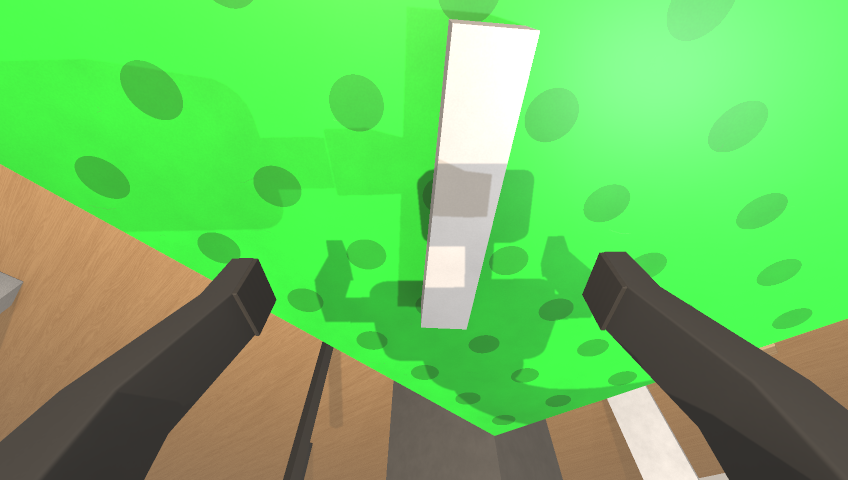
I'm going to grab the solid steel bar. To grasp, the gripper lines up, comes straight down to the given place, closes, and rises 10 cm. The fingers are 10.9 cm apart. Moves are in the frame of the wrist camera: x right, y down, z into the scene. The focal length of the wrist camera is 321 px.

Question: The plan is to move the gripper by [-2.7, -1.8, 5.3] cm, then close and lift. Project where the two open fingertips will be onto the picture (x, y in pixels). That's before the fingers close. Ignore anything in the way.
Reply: [265, 230] and [481, 226]

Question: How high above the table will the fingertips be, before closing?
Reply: 1.2 cm

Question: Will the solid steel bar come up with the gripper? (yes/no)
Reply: no

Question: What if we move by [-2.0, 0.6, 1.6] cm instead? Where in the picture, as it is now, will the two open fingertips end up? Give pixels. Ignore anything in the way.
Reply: [236, 291] and [515, 286]

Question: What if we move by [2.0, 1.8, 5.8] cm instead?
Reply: [359, 299] and [569, 296]

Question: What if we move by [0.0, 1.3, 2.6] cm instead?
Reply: [297, 302] and [557, 298]
